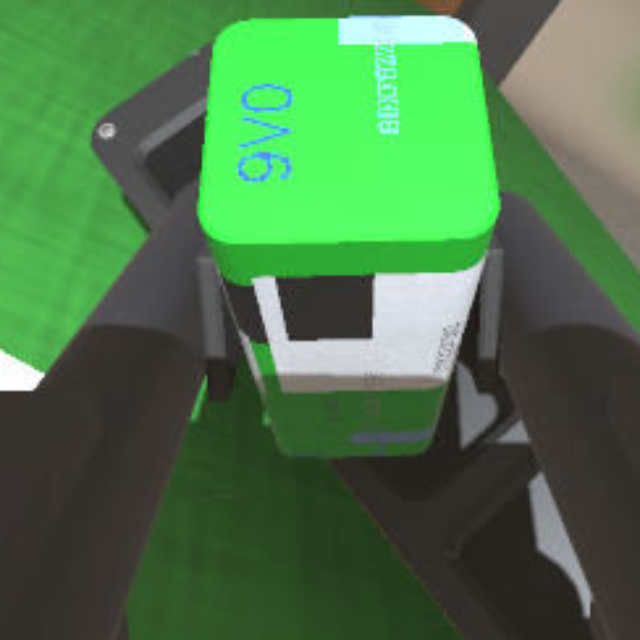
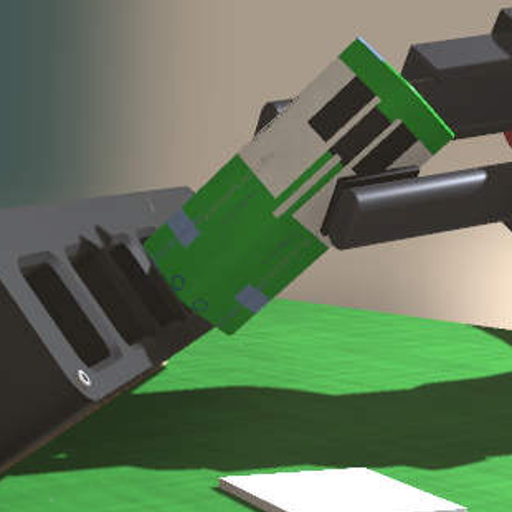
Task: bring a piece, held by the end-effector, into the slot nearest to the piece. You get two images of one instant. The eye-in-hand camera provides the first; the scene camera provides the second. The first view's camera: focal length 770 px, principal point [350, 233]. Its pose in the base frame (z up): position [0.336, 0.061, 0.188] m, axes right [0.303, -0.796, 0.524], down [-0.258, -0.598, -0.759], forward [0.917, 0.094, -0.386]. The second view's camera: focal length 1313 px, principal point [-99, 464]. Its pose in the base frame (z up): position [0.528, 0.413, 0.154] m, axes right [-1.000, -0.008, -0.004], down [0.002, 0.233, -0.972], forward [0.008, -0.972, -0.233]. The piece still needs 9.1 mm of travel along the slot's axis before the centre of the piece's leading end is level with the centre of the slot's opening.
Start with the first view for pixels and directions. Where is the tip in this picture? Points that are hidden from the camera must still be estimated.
[353, 381]

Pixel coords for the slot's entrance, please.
[420, 391]

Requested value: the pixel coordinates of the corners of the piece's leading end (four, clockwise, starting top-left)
[282, 316], [420, 313], [431, 452], [278, 456]

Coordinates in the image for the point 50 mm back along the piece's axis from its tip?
[349, 239]

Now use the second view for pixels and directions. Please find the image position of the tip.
[186, 290]

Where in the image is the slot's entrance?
[145, 280]

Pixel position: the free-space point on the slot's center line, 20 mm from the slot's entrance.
[205, 237]

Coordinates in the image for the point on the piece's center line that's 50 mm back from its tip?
[332, 154]

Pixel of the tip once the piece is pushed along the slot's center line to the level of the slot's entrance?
[158, 310]

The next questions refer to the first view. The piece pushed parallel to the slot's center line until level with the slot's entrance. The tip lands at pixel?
[360, 395]

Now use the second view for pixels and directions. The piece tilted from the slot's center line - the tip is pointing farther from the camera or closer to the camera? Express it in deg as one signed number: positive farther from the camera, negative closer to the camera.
-3

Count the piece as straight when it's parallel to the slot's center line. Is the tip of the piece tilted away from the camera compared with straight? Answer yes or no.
no

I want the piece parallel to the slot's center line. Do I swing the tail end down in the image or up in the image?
Down

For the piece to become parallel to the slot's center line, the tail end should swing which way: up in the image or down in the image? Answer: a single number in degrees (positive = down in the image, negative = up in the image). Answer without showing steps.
8

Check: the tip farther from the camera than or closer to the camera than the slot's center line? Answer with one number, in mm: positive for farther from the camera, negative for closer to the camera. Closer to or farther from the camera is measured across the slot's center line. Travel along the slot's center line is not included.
-7.2

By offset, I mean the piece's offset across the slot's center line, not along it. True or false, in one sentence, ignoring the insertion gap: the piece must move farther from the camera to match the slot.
True, it must move farther from the camera.

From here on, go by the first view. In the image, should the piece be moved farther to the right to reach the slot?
Yes
